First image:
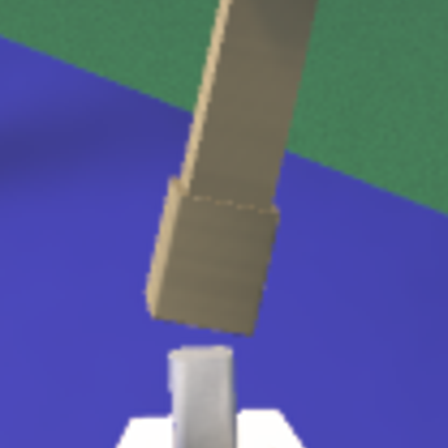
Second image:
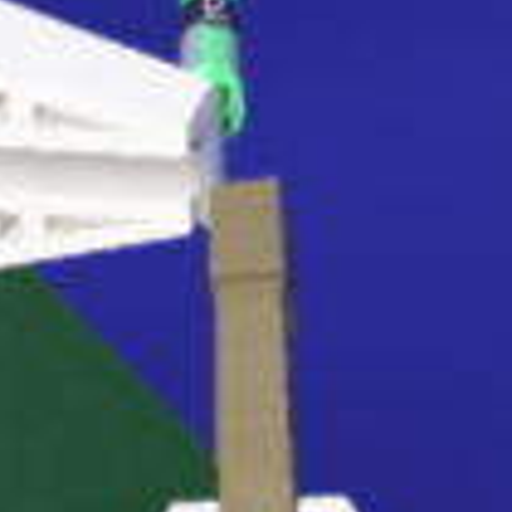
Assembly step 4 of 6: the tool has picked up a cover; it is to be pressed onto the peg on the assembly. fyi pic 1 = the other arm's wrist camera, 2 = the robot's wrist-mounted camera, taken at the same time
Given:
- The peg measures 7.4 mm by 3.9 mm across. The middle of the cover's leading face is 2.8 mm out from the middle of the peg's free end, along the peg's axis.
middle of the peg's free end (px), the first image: (201, 353)
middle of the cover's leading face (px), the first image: (197, 315)
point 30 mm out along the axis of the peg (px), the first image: (183, 95)
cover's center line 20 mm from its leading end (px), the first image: (233, 153)
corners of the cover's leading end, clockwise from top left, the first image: (144, 293), (242, 312), (254, 338), (150, 319)
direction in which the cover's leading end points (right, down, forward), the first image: [-0.21, 0.98, 0.01]
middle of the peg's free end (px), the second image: (211, 203)
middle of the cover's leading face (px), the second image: (249, 213)
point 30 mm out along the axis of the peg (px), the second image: (212, 349)
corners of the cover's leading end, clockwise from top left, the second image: (208, 183), (279, 176), (289, 241), (221, 248)
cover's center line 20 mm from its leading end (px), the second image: (254, 344)
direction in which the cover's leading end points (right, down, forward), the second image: [0.01, -0.62, 0.79]
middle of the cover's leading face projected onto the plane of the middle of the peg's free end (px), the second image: (249, 201)
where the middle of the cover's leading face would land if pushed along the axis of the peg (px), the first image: (199, 339)
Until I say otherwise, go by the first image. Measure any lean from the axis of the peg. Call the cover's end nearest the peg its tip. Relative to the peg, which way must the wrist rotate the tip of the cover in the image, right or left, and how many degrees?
Right, 16 degrees
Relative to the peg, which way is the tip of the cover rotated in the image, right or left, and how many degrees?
Left, 16 degrees
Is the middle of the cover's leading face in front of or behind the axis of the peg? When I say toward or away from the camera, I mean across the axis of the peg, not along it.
behind
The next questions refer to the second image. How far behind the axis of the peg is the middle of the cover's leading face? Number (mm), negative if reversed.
0
